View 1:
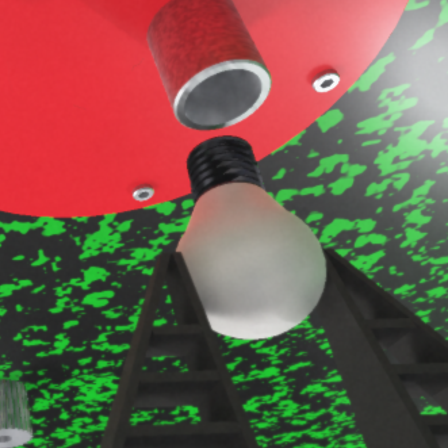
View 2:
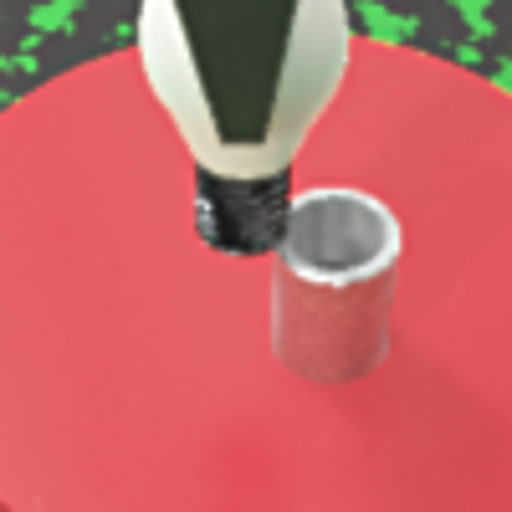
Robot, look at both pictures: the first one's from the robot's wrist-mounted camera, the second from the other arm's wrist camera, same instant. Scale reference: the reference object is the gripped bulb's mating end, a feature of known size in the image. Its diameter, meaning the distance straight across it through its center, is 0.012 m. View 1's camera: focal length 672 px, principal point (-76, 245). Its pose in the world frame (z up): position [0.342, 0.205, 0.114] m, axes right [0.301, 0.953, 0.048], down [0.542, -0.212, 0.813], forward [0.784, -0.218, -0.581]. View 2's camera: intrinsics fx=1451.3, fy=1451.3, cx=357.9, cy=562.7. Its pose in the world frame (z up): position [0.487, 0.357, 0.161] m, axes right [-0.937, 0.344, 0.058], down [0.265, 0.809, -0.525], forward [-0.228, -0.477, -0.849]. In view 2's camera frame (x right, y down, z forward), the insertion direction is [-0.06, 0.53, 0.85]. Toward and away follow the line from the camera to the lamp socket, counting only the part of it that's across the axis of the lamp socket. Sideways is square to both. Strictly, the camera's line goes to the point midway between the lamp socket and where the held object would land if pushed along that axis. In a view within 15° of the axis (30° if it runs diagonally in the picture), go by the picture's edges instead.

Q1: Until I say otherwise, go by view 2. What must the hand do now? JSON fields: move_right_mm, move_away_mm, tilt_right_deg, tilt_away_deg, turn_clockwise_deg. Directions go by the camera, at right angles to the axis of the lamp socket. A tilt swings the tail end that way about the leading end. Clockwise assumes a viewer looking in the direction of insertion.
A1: {"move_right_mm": 11.7, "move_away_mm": 3.1, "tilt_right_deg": -1, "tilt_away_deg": -8, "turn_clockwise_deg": 0}
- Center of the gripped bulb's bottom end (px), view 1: (218, 156)
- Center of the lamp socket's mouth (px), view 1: (222, 98)
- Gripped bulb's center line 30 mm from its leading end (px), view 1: (251, 290)
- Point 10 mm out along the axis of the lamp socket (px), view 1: (240, 139)
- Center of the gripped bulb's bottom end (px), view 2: (242, 230)
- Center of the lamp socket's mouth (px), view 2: (336, 232)
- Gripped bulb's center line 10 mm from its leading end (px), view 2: (243, 161)
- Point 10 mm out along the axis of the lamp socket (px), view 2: (339, 173)
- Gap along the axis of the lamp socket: 3 mm
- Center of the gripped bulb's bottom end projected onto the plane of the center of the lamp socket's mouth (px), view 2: (242, 247)
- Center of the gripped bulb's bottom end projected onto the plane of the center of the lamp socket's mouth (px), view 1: (214, 145)
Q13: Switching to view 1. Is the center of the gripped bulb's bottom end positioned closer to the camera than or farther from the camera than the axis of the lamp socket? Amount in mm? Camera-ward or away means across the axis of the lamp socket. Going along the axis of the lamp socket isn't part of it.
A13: Farther, 11 mm
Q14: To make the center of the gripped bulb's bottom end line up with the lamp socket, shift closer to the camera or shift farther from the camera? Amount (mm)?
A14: Closer, 11 mm
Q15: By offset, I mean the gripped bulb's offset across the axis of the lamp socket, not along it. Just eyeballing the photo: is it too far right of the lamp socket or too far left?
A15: It's too far left.
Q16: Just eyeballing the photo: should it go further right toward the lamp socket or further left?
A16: It should go further right.
